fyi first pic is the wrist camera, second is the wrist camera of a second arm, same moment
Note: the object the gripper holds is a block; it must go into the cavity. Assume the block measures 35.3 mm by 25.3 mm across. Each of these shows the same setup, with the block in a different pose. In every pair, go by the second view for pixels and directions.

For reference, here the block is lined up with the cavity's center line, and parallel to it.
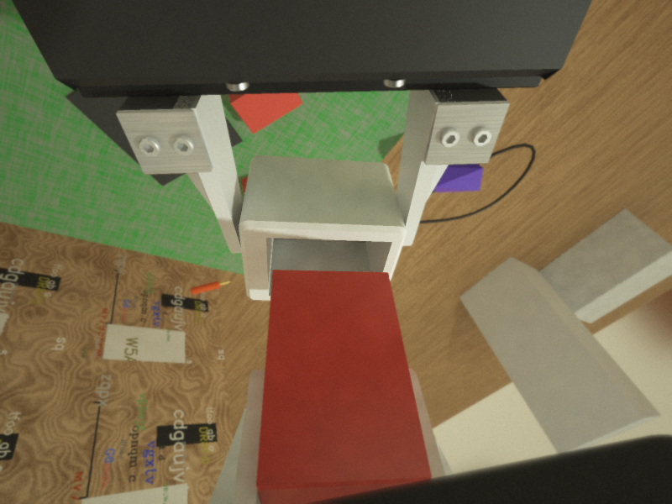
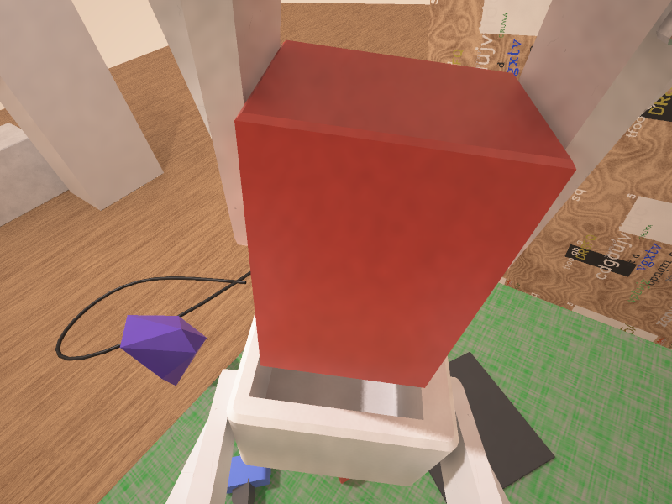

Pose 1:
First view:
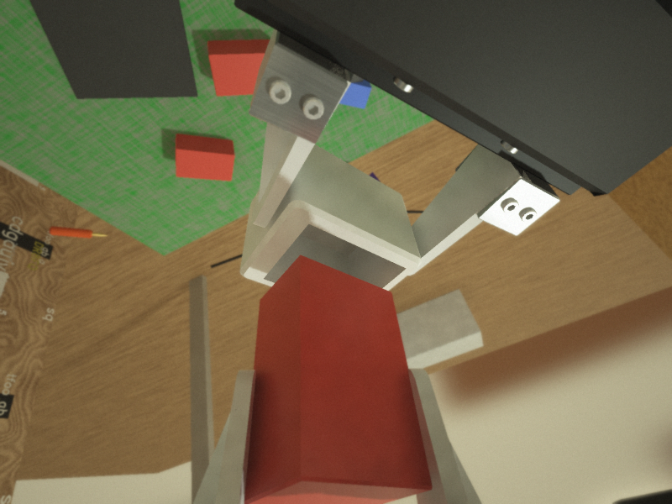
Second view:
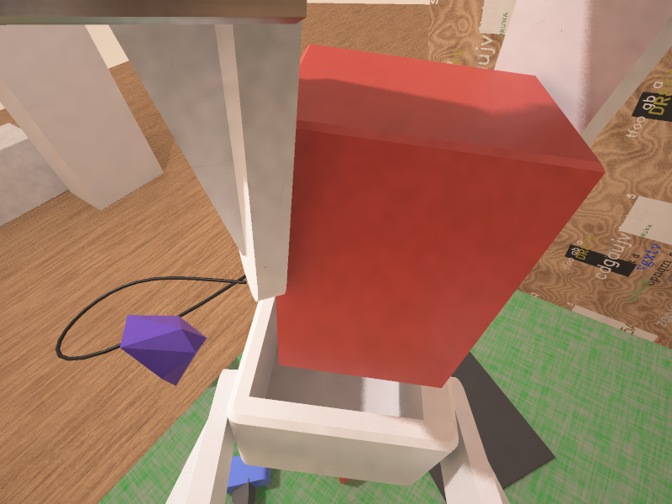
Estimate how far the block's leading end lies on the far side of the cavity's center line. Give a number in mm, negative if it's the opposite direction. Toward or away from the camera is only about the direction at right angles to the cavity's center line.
1

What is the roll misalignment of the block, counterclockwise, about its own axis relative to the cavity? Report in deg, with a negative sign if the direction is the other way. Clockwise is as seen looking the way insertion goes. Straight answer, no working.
-1

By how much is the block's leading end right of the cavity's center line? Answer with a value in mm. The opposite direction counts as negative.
4

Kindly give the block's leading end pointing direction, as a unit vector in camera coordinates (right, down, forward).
[-0.10, 0.68, 0.72]

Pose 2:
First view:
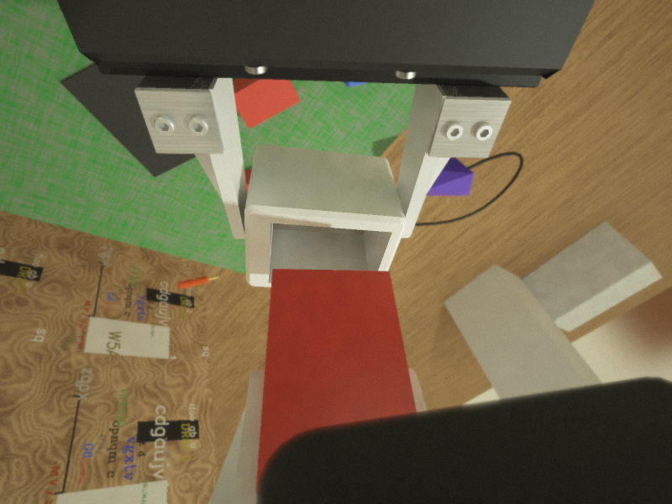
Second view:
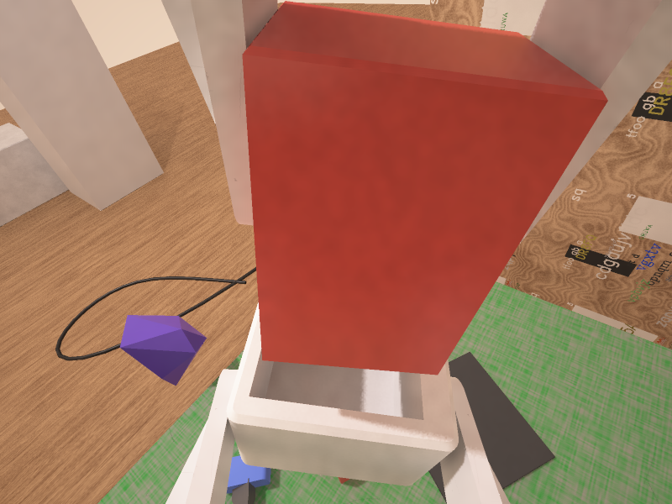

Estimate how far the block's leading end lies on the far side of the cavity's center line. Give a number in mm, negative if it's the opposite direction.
-1

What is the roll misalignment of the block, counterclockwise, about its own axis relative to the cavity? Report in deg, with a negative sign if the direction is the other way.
3

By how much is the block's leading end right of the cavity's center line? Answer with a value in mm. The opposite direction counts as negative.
0

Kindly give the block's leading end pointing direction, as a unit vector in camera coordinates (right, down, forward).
[-0.11, 0.72, 0.68]
